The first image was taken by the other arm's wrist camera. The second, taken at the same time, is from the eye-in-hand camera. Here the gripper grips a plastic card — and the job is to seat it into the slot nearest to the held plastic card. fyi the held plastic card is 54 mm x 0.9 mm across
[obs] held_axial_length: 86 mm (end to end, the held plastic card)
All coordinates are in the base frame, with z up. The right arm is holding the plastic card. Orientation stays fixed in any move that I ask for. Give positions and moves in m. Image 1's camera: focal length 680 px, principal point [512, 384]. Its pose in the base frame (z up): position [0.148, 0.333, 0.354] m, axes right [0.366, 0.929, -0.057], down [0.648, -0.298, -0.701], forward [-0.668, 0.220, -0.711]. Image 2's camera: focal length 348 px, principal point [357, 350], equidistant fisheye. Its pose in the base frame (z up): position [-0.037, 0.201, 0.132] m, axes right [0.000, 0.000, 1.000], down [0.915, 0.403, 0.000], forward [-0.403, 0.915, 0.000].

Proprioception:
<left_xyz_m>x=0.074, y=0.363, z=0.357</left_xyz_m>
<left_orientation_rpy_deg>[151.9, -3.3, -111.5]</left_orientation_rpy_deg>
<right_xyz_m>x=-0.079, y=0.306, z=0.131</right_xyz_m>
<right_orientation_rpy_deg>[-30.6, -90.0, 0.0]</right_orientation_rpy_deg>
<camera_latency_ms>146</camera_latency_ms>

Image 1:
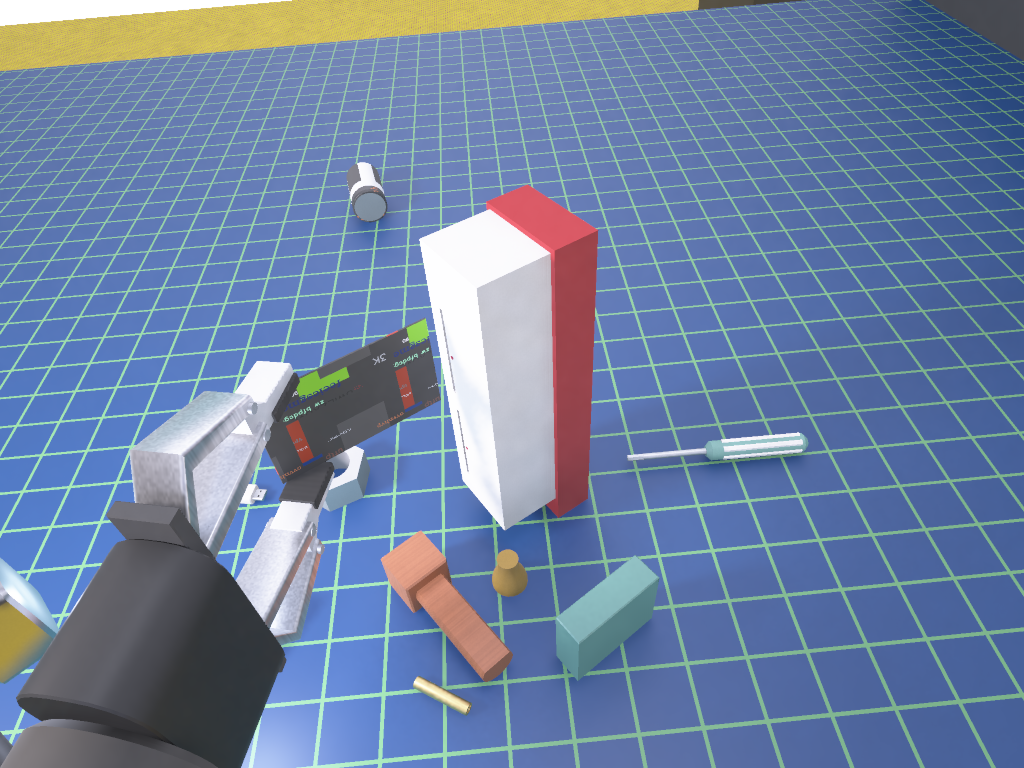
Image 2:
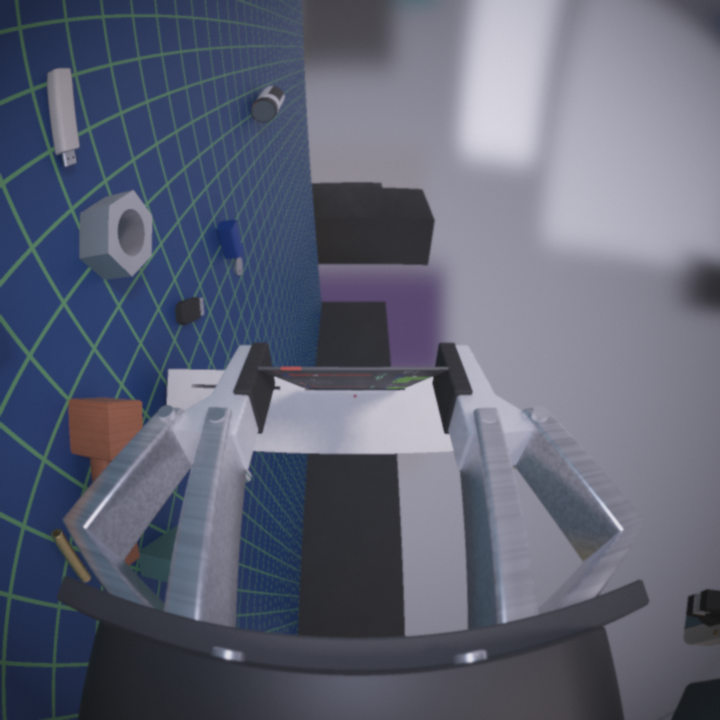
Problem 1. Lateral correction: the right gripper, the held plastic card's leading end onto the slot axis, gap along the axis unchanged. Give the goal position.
x=-0.079, y=0.306, z=0.131
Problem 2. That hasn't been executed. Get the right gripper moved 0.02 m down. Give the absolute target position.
x=-0.079, y=0.306, z=0.111
